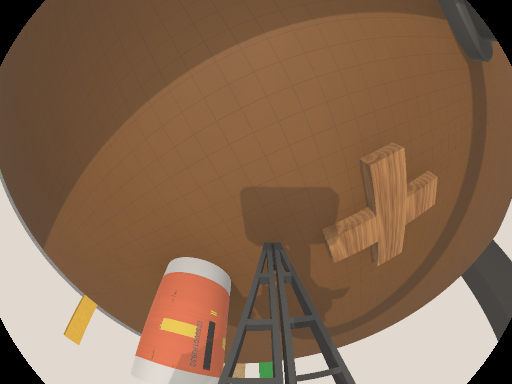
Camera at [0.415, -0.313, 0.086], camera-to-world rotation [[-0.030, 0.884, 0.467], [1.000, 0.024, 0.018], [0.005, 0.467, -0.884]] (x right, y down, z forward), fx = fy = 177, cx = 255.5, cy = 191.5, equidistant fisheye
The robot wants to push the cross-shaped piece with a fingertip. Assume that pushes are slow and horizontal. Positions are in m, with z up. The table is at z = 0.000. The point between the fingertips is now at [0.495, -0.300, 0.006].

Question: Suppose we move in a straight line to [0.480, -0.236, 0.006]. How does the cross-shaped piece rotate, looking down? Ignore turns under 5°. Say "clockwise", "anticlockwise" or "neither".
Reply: neither

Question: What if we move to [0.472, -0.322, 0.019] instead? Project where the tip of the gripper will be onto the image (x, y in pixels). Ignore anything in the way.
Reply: [233, 230]

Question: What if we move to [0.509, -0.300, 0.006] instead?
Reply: [270, 259]
